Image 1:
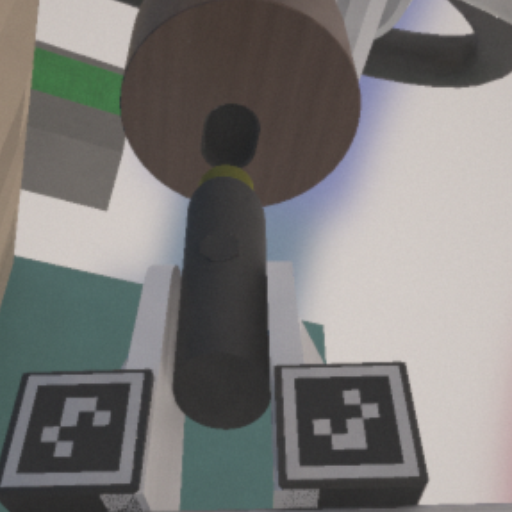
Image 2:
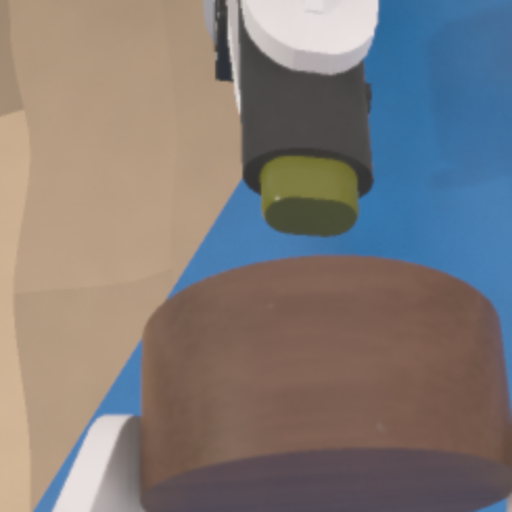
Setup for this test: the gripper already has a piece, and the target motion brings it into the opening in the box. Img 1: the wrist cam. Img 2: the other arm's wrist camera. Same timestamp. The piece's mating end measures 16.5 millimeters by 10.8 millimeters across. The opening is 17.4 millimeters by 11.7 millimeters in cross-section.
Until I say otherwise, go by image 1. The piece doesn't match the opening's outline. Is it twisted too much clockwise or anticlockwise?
anticlockwise
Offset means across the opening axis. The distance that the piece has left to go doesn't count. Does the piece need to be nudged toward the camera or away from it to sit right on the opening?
Away from it
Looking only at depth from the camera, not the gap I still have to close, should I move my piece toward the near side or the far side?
Toward the far side.
